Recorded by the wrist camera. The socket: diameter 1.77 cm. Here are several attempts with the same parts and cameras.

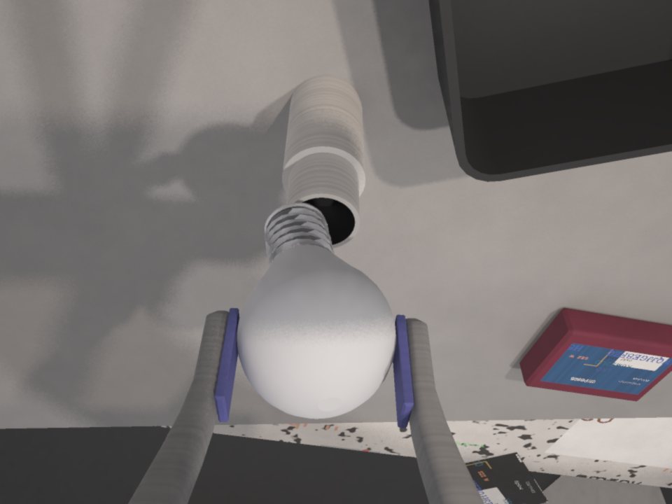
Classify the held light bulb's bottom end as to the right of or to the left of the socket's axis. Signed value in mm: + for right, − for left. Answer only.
-7.3

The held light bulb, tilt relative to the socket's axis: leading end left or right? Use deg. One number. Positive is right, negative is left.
-10.5

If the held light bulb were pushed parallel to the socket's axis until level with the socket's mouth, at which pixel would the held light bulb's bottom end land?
[295, 221]

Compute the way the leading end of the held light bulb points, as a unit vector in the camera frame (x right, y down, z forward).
[-0.18, -0.68, 0.71]

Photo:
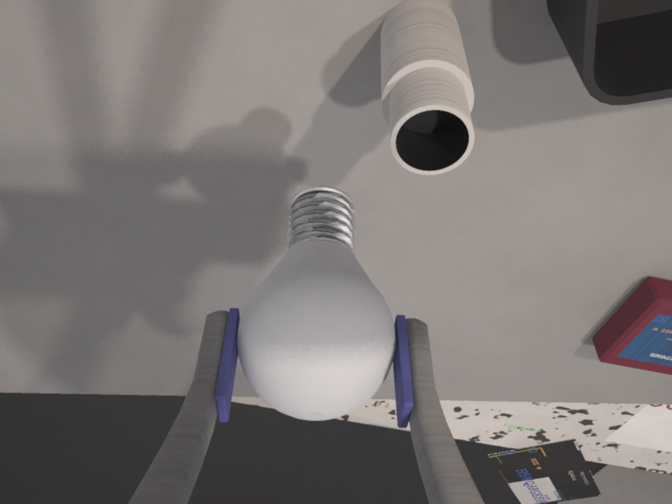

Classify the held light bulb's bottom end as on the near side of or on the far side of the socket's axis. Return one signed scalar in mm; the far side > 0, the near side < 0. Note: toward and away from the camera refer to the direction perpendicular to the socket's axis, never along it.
15.6

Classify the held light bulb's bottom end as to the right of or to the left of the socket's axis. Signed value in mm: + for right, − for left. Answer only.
-27.4

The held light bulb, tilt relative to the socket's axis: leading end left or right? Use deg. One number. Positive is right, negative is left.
-0.9

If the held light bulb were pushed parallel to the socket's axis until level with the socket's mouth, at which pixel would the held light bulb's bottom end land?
[323, 192]

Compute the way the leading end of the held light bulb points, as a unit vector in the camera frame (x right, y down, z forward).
[0.02, -0.83, 0.56]

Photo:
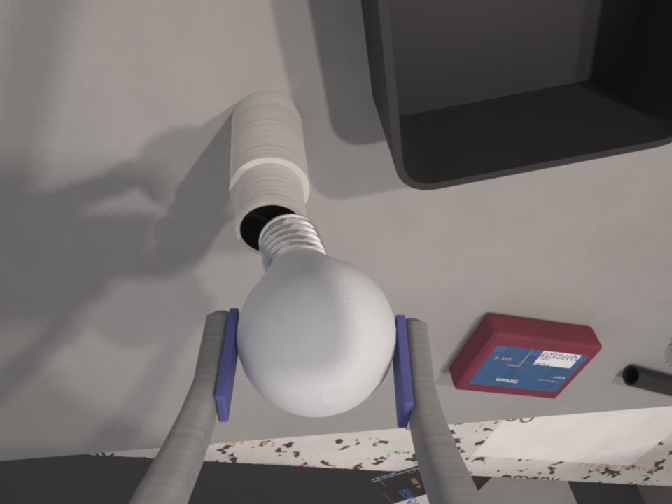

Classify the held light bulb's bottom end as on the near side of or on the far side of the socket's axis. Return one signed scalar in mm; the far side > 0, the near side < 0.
-2.0

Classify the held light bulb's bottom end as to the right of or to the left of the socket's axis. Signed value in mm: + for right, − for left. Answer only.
4.6

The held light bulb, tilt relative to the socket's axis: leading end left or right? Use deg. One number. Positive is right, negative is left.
-6.7

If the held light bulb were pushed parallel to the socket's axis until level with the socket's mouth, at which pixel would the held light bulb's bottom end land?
[287, 223]

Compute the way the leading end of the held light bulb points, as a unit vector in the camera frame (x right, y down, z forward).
[-0.23, -0.58, 0.78]
